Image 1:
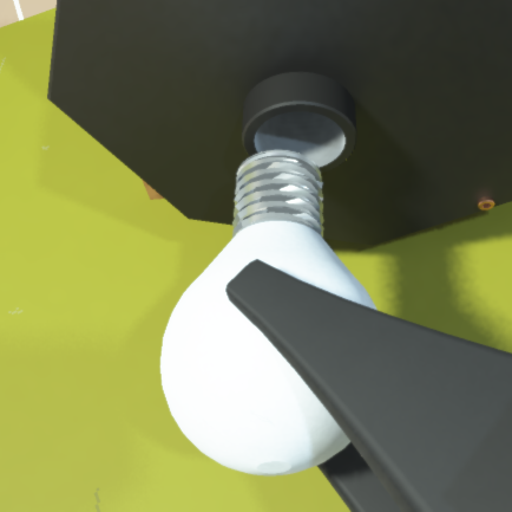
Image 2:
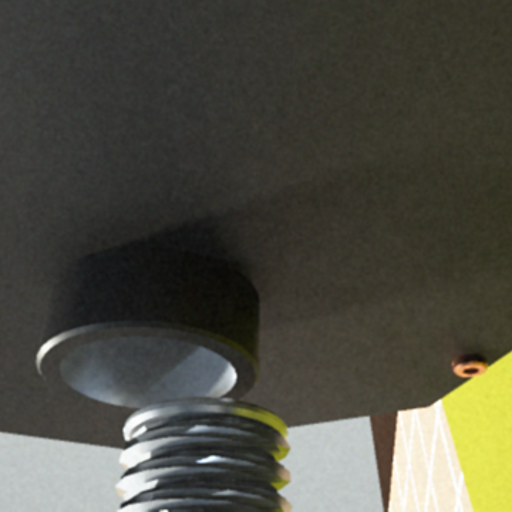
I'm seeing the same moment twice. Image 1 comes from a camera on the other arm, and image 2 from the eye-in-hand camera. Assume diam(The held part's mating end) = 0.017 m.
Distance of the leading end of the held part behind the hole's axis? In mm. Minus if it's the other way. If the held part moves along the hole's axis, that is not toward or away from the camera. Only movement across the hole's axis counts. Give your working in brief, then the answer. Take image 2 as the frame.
Image 2: leading end at [206, 426], hole at [148, 375]
Image 1: leading end at [279, 175], hole at [300, 141]
Let g be the gap along the axis, d the offset away from image 2's camera, and s the offset to the right in image 2
s ≈ 6.2 mm
In image 2 it looks 4.4 mm out along the axis: 0.92 g + 0.38 d - 0.01 s = 4.4
In image 1 it looks -4.1 mm across the axis (right is positive): -1.0 d - 0.01 s = -4.1
Solving: g = 3.2 mm, d = 4.0 mm
Answer: 4.0

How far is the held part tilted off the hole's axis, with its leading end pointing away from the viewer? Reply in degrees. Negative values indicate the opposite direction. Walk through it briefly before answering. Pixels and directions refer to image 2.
If it were straight, the held part would be seen about 70° from end-on
It's seen about 71° from end-on
Its back end leans 71 - 70 = 1° away from the viewer, so its leading end points toward the viewer
Answer: -1
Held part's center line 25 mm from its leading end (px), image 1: [277, 285]
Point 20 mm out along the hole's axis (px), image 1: [301, 227]
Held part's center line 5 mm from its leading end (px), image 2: [204, 479]
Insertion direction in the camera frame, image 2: [0.01, -0.74, 0.68]
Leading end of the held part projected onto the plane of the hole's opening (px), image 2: [208, 394]
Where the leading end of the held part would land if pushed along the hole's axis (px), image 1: [279, 162]

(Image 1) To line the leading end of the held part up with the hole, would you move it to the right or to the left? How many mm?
4.0 mm right
